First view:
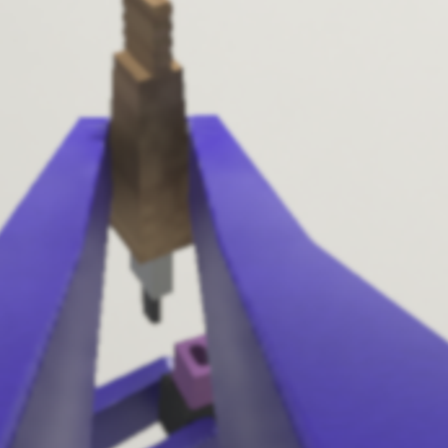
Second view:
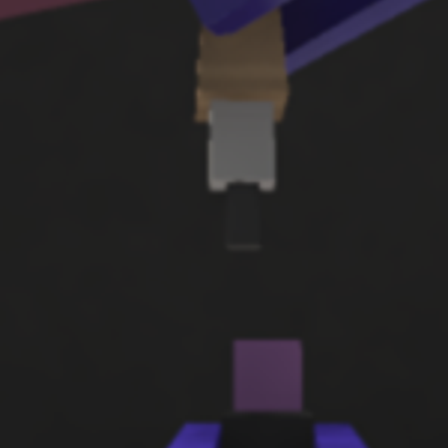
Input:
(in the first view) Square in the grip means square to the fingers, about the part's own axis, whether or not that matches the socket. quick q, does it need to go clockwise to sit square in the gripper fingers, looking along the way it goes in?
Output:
yes

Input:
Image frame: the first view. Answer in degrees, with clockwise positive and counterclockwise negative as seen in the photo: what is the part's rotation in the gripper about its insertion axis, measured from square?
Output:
-27°

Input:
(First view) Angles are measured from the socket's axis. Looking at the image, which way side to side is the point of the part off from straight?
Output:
Right

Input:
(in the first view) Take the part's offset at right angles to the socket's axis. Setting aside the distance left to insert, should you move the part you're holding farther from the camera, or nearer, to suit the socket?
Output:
Farther

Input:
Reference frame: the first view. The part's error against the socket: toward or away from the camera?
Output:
Toward

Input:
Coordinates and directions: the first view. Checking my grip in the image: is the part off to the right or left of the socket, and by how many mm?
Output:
Left, 8.2 mm

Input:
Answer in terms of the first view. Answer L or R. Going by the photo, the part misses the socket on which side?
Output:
L

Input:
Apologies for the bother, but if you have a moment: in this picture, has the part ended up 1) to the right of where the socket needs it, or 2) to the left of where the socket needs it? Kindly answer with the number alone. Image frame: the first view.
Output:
2
